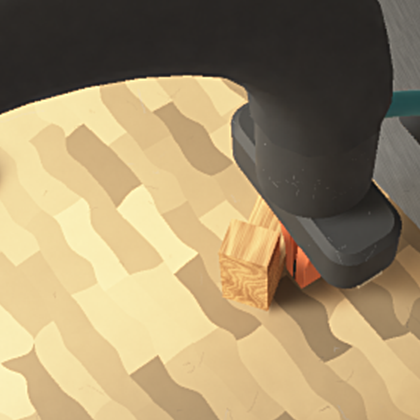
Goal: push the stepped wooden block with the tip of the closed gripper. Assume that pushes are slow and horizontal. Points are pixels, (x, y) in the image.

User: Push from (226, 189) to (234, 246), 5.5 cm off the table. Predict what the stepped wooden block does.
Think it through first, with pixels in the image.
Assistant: In the image, it goes mostly down.
The center of mass is at (258, 252). Projected to the push's height, it's at (257, 232).
The push's line passes left of the center of mass.
Pushing down, left of the center of mass, turns it counterclockwise.
Answer: It slides, and turns counterclockwise by about 30° (seen from above).
